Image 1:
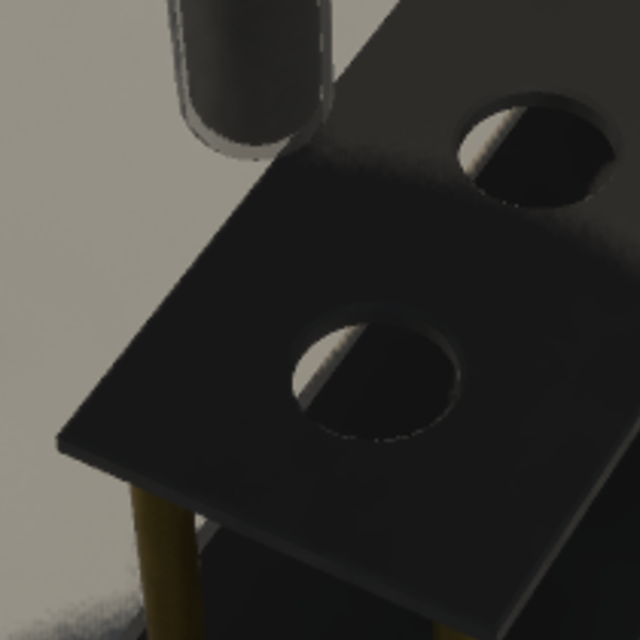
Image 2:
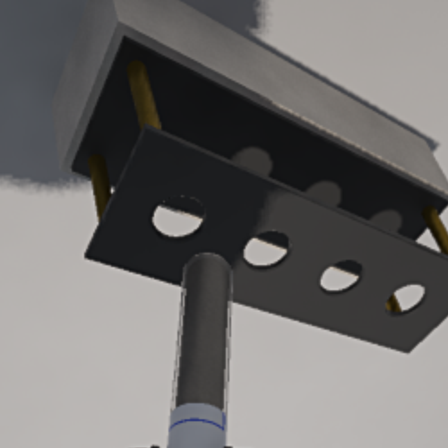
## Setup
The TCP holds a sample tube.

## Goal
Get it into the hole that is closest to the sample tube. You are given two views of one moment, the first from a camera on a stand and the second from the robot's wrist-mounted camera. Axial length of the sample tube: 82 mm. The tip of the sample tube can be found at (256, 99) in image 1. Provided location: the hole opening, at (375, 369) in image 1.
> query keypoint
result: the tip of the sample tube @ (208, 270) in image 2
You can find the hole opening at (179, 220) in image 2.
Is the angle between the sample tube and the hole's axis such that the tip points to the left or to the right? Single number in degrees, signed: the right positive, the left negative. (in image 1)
0
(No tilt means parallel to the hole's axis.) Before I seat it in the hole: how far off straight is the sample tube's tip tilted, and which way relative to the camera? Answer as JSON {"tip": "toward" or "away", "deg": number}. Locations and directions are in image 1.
{"tip": "away", "deg": 14}
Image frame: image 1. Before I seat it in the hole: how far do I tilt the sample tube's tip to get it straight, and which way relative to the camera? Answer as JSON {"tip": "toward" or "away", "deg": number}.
{"tip": "toward", "deg": 14}
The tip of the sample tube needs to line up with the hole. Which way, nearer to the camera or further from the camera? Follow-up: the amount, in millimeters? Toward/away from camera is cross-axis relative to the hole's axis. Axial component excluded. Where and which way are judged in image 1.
2.4 mm nearer
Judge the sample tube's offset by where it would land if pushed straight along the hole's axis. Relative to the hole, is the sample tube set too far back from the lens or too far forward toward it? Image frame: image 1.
Too far back from the lens, 2.4 mm.
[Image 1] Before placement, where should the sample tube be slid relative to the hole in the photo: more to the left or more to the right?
It should be slid more to the right.
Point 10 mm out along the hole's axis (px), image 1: (374, 285)
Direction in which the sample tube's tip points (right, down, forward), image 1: [-0.04, 0.34, 0.94]
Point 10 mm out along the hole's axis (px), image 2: (186, 247)
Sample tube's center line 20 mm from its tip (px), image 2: (204, 339)
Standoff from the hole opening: 27.6 mm
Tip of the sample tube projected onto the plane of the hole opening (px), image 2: (186, 190)
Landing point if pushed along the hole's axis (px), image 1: (270, 349)
